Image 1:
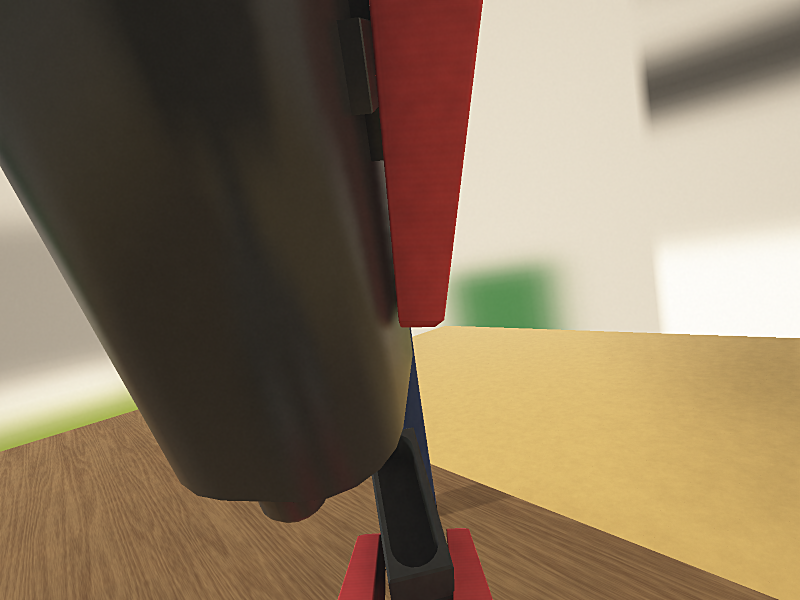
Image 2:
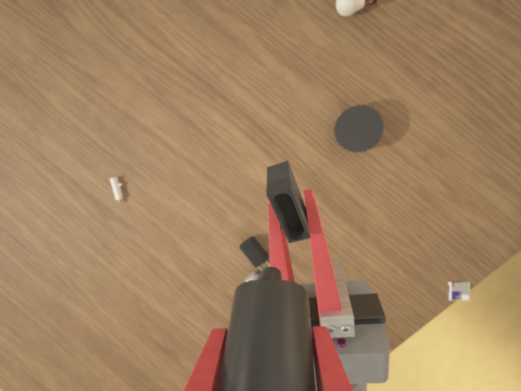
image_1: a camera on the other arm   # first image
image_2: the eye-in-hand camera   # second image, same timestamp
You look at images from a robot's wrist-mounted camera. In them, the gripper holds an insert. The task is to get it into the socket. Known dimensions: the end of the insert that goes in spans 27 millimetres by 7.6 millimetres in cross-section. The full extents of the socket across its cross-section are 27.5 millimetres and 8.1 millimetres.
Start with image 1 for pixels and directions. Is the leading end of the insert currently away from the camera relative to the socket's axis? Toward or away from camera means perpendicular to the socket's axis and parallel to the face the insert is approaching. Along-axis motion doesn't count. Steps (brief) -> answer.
Image 1: tip at [319, 430], socket at [402, 491]
Image 2: tip at [272, 289], socket at [289, 218]
Let g be the gap along the axis, d the offset away from image 1's camera, and s the offset to the right in image 1
s ≈ -11.1 mm
In image 1 it looks 8.7 mm out along the axis: 0.58 g + 0.81 d + 0.09 s = 8.7
In image 2 it looks 26.2 mm out along the axis: 0.65 g - 0.73 d - 0.2 s = 26.2
Solving: g = 27.9 mm, d = -8.0 mm
Answer: No
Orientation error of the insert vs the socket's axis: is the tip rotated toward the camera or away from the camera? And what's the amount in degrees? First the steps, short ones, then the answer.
If it were straight, the insert would be seen about 45° from end-on
It's seen about 46° from end-on
Its tail end leans 46 - 45 = 1° away from the camera, so its tip points toward the camera
Answer: 1 degree toward
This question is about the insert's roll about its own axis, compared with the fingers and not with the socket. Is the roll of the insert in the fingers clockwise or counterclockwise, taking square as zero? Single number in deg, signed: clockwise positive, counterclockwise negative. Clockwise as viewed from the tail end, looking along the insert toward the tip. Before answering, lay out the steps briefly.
Across its tip, its midline runs from [293, 430] to [345, 430]
Square in the fingers, that would run from [293, 430] to [345, 430]
So it's rolled about 0°
Answer: 0
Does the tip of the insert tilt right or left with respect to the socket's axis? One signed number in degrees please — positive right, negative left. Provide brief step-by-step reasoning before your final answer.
Tip at [319, 430]
30 mm back along its center line: [256, 216]
If it were straight, that would be at [268, 216]
The difference has a component of 11.7 px left
At about 10.45 px/mm, that's 11.7 / 10.45 = 1.1 mm
Its tail end leans asin(1.1 / 30) = 2° that way, so its tip points right
Answer: 2
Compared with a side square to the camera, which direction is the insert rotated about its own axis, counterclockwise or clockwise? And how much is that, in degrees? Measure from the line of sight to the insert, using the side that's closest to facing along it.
27 degrees clockwise
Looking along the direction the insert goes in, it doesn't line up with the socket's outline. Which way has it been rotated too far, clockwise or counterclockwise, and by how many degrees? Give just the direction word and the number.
clockwise 17
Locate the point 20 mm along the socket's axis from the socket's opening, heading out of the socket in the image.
[394, 412]
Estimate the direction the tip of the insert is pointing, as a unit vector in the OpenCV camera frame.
[0.11, 0.86, 0.50]
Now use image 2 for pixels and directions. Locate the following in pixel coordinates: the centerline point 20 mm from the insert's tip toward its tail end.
[270, 342]
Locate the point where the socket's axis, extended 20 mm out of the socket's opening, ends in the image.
[292, 252]
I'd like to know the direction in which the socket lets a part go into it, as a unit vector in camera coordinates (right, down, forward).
[0.02, -0.57, 0.82]
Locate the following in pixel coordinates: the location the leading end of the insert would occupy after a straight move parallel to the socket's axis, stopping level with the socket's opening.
[272, 237]
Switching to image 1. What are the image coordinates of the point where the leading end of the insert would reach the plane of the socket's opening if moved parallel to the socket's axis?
[347, 549]
